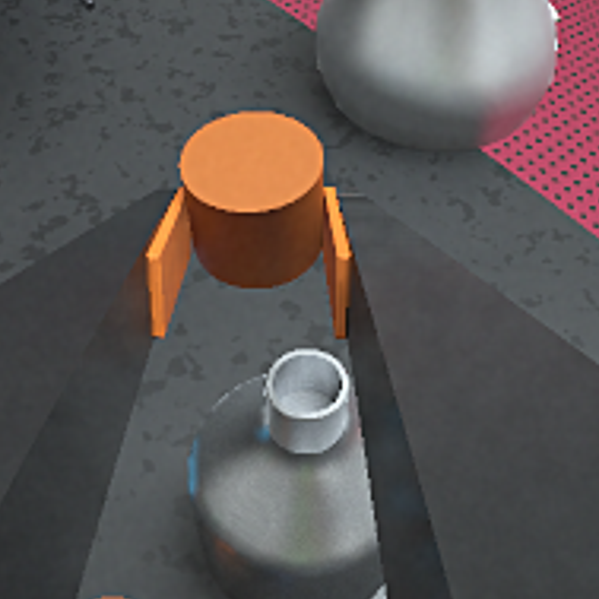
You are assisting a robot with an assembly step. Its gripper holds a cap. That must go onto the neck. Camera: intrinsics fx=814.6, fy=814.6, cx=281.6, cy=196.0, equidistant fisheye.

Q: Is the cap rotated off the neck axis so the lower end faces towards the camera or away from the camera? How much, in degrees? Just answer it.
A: Away, 1 degree
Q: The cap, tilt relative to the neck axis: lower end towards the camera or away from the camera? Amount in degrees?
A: Away, 1 degree
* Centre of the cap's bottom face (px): (258, 238)
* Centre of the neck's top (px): (307, 383)
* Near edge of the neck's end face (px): (308, 419)
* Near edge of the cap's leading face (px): (257, 290)
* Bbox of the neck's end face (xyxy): [265, 348, 349, 419]
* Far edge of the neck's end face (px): (307, 348)
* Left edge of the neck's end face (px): (265, 382)
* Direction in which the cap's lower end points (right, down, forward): [0.04, 0.69, 0.72]
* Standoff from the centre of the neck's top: 44 mm
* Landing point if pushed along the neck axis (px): (263, 383)
